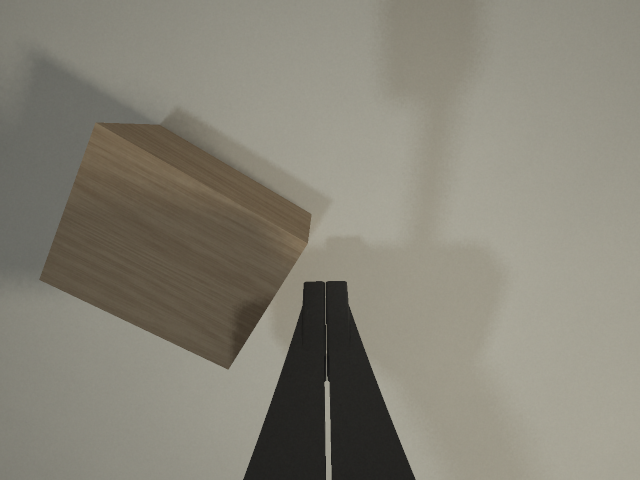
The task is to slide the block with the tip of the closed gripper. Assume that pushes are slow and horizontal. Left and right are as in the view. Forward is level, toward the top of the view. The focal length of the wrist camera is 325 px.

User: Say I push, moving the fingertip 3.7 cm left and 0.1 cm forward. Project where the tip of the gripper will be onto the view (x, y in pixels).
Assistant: (229, 292)

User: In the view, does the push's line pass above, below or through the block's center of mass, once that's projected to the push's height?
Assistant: Below it

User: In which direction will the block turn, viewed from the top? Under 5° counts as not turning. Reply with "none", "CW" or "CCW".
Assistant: CW
